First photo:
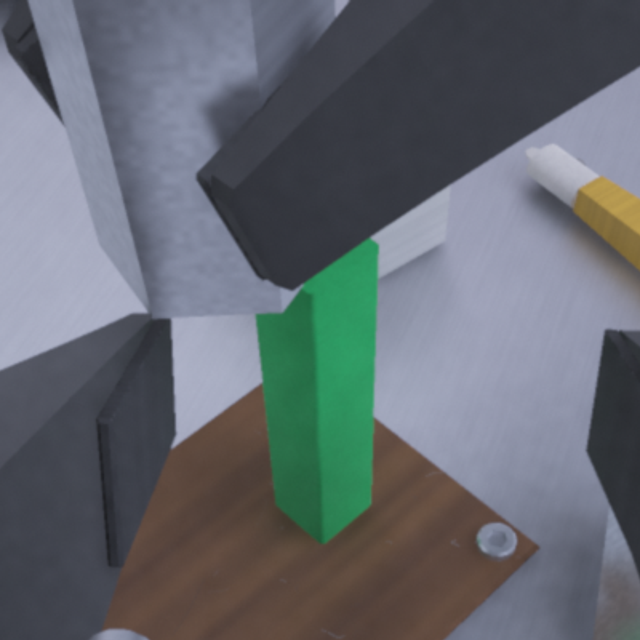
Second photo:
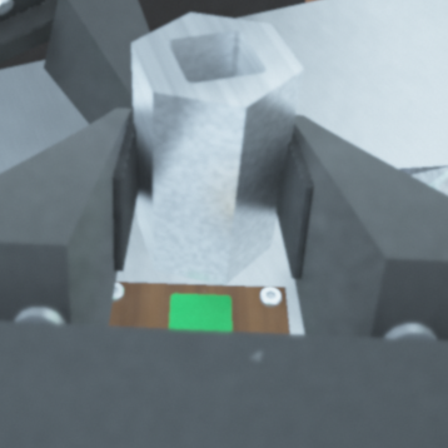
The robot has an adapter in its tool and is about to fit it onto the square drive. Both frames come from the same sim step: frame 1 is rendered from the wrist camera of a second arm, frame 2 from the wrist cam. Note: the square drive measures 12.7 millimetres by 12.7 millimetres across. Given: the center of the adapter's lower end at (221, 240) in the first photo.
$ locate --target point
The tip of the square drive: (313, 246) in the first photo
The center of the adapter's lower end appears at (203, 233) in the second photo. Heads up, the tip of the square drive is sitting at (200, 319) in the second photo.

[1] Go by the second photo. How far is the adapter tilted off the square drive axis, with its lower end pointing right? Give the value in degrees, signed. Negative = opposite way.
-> -1
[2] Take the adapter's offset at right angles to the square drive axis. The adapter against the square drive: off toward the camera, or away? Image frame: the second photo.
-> away
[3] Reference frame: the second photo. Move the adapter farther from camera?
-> No
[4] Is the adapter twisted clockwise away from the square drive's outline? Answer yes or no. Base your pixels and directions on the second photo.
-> No
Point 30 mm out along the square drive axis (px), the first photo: (305, 35)
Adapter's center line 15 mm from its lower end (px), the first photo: (203, 132)
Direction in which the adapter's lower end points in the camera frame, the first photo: [0.04, 0.58, 0.81]
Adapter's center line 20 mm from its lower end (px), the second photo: (208, 161)
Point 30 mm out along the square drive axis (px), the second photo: (205, 220)
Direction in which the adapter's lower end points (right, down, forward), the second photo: [-0.01, 0.71, 0.71]
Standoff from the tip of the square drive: 10.3 mm
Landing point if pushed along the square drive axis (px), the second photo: (201, 264)
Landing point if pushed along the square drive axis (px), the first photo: (229, 302)
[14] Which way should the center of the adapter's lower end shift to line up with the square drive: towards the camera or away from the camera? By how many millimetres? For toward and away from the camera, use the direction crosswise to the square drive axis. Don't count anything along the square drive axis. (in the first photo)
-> 9.0 mm away
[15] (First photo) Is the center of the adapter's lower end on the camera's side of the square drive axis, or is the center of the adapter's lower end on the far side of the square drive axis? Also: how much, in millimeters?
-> 9.0 mm to the camera's side
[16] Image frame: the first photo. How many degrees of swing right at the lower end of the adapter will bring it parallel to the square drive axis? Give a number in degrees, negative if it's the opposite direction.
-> -1
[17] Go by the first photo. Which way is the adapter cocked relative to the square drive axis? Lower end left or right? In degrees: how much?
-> 1 degree right
